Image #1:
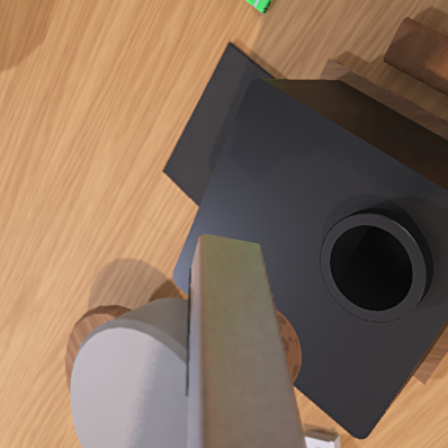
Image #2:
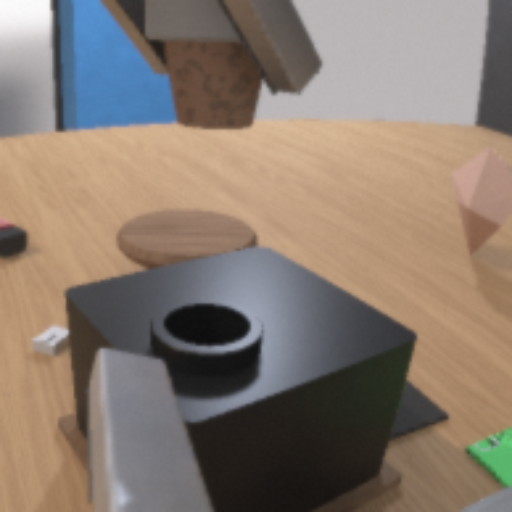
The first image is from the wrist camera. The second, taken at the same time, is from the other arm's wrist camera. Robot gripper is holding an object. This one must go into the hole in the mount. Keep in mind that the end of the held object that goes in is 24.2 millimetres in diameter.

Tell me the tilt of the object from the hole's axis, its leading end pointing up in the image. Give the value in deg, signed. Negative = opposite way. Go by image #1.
0.0
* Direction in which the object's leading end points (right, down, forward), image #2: [0.00, 0.86, 0.51]
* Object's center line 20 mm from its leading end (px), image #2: (216, 42)
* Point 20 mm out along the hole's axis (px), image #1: (339, 290)
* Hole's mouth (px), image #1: (369, 268)
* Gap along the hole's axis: 56.4 mm
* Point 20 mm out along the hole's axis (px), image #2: (210, 258)
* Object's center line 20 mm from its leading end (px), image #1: (196, 392)
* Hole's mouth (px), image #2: (207, 323)
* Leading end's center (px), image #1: (260, 346)
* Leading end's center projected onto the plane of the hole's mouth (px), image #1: (369, 268)
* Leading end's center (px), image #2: (214, 122)
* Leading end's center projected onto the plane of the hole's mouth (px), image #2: (207, 323)
